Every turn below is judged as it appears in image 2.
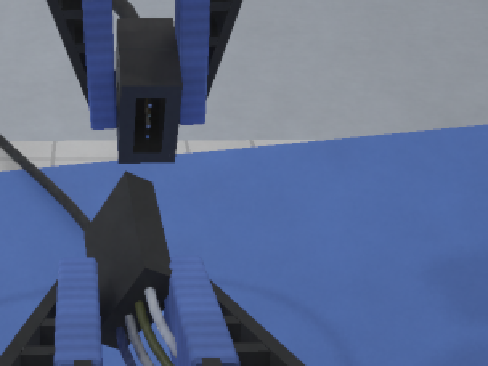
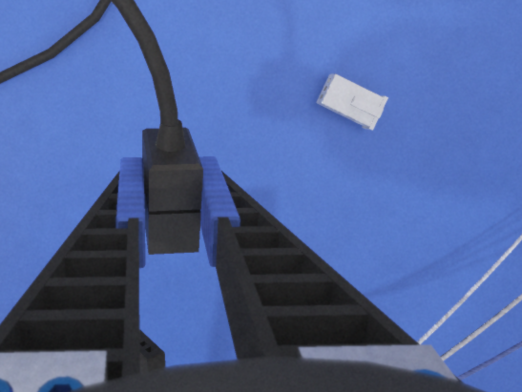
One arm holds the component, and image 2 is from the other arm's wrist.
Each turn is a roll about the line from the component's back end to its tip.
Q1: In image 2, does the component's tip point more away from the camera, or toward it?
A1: toward

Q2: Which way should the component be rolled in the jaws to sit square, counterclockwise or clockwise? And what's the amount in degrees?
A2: clockwise, 29 deg
